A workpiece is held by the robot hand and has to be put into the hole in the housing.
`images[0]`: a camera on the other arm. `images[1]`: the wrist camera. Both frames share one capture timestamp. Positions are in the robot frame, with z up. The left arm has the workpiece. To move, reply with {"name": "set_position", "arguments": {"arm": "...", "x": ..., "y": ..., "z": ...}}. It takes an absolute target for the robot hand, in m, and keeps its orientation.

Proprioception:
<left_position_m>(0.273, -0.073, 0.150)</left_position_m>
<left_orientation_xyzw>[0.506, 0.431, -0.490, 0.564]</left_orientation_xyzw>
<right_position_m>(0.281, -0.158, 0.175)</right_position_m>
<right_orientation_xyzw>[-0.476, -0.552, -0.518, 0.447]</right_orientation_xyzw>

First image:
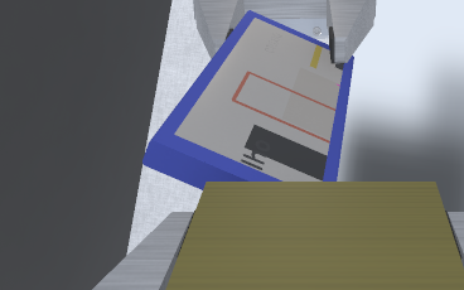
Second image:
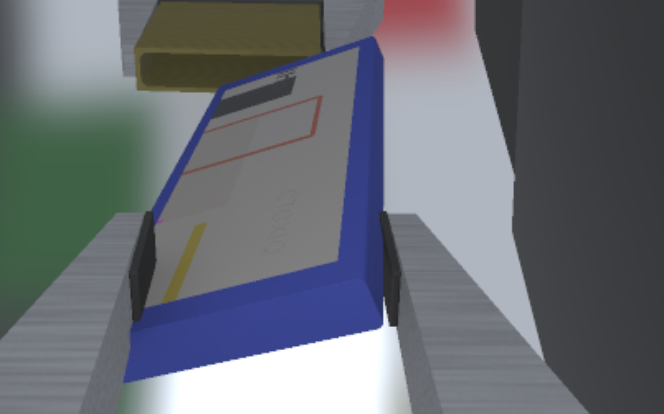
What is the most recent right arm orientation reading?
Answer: [-0.476, -0.552, -0.518, 0.447]

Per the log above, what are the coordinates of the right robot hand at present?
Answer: (0.281, -0.158, 0.175)
